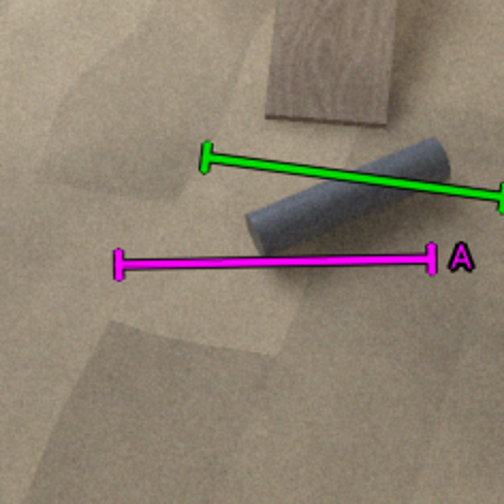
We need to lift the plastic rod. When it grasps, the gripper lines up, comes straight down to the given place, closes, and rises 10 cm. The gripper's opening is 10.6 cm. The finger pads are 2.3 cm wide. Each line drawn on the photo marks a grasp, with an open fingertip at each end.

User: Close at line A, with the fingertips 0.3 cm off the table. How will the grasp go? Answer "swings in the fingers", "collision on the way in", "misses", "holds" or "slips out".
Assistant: slips out
